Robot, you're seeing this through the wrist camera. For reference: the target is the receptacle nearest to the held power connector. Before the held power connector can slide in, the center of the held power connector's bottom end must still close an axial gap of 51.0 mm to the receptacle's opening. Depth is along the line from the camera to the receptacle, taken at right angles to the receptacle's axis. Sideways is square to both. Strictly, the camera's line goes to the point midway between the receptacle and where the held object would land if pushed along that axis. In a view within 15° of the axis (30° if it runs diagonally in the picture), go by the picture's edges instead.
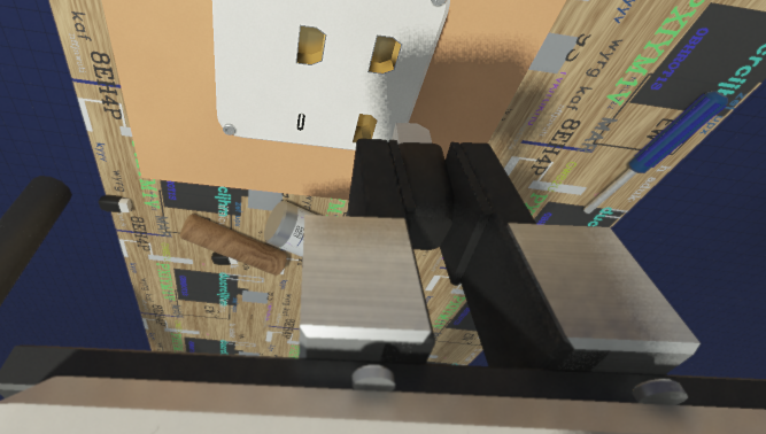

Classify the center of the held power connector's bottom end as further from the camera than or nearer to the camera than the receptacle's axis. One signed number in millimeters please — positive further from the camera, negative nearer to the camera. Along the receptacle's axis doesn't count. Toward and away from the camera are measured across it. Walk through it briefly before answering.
Tip at [407, 141], receptacle at [385, 55]
Gap along the axis ≈ 51.0 mm
Pushed straight in, it lands at [385, 55]
Its miss has a component of 0.0 px nearer to the camera
Scale that way ≈ 2.54 px/mm
Offset = 0.0 / 2.54 = 0.0 mm
Answer: 0.0
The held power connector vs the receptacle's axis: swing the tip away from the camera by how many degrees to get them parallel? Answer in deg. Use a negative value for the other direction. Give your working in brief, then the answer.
Tip at [407, 141]
20 mm back along its center line: [418, 202]
If it were straight, that would be at [421, 195]
The difference has a component of 6.3 px further from the camera
At about 2.99 px/mm, that's 6.3 / 2.99 = 2.1 mm
Its tail end leans asin(2.1 / 20) = 6° that way, so its tip points nearer to the camera
Answer: 6
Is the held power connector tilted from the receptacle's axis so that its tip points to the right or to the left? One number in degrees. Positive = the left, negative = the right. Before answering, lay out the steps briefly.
Tip at [407, 141]
20 mm back along its center line: [418, 202]
If it were straight, that would be at [421, 195]
The difference has a component of 4.7 px to the left
At about 4.54 px/mm, that's 4.7 / 4.54 = 1.0 mm
Its tail end leans asin(1.0 / 20) = 3° that way, so its tip points to the right
Answer: -3
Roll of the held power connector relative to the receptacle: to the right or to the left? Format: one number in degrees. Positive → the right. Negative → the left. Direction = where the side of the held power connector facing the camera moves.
-5
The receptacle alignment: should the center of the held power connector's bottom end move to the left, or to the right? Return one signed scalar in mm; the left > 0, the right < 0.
0.0
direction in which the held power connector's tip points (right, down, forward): [0.05, -0.75, 0.66]
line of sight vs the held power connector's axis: 45 degrees
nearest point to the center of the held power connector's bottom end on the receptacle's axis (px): [407, 141]
